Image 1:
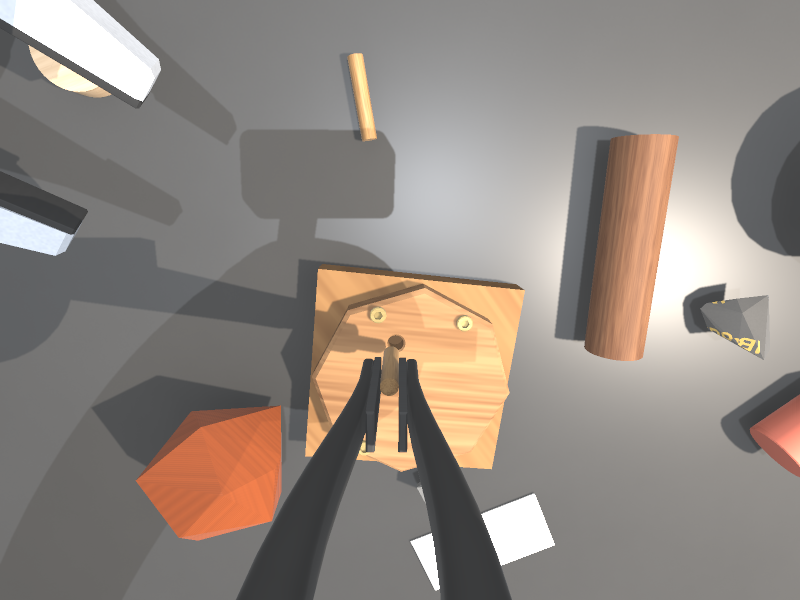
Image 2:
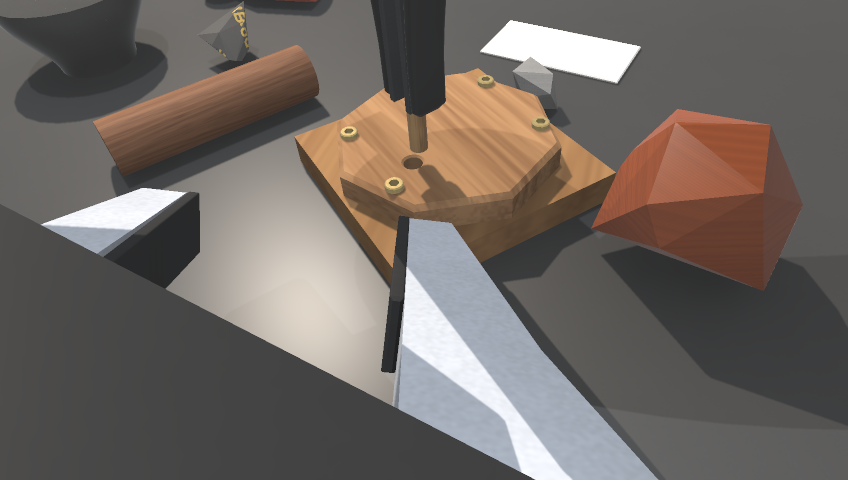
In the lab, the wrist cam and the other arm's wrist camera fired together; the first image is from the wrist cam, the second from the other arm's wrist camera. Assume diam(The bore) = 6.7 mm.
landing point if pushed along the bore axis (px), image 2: [420, 162]
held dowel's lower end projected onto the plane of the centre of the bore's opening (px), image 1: [391, 347]
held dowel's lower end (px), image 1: [391, 353]
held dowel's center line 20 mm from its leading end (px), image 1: [390, 373]
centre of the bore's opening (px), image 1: [395, 343]
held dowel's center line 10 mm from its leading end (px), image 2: [416, 123]
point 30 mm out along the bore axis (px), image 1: [397, 374]
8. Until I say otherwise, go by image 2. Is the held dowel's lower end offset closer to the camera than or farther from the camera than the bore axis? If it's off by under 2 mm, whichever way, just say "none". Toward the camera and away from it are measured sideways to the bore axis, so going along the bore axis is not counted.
none
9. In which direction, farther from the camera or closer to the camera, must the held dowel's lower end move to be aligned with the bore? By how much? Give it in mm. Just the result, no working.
0.5 mm farther
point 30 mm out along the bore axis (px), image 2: [405, 85]
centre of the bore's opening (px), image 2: [412, 161]
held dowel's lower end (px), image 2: [419, 147]
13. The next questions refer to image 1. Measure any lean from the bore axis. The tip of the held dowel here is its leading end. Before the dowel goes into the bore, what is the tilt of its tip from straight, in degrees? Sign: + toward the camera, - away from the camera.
-2°
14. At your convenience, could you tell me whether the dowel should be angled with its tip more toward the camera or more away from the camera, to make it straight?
Toward
